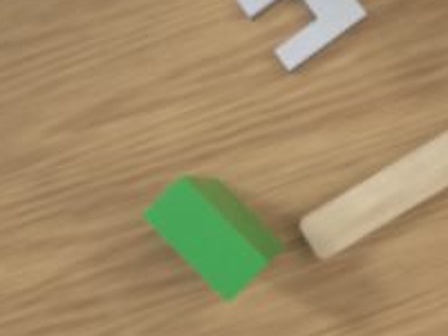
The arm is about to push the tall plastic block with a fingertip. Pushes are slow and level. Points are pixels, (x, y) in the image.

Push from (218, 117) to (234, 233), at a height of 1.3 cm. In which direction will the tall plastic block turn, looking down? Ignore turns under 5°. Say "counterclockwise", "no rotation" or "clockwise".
counterclockwise
